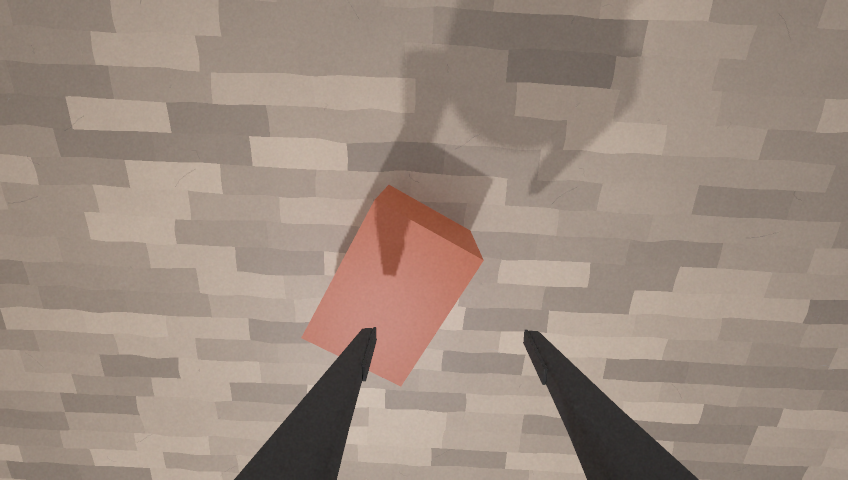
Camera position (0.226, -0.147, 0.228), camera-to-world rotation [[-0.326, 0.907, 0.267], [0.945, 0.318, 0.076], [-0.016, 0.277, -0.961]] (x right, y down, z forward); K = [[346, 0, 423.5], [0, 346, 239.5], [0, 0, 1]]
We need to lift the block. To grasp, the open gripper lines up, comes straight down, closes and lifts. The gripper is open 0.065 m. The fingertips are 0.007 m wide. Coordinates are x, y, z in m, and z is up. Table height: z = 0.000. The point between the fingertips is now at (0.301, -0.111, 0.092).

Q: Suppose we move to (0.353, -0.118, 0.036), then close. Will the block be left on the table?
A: Yes.
